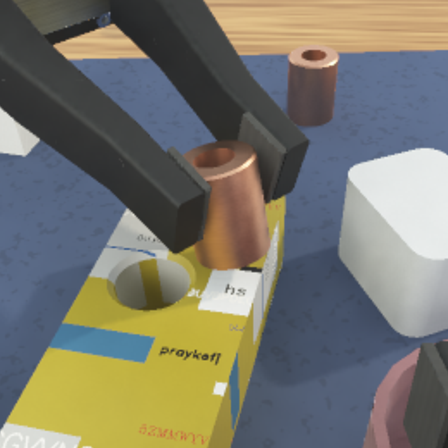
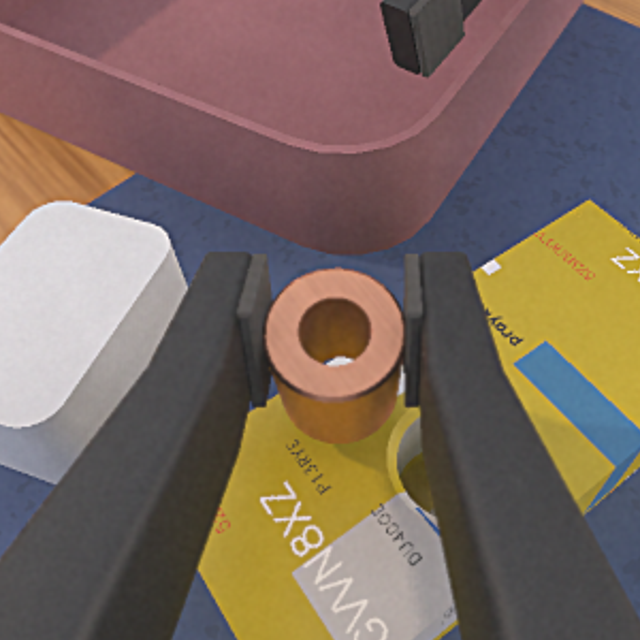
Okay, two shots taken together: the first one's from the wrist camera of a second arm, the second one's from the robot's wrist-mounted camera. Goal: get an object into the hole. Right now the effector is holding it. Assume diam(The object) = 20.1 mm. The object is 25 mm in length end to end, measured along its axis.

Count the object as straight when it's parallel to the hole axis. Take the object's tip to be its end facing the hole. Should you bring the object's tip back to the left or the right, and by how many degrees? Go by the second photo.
The right, 2°
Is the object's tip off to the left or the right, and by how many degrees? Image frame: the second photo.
The left, 2°
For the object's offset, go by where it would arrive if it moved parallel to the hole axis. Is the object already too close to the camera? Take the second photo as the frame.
No
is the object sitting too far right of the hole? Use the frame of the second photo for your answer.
no
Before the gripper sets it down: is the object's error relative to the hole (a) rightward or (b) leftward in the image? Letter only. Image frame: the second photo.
b
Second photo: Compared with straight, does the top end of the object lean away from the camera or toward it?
toward
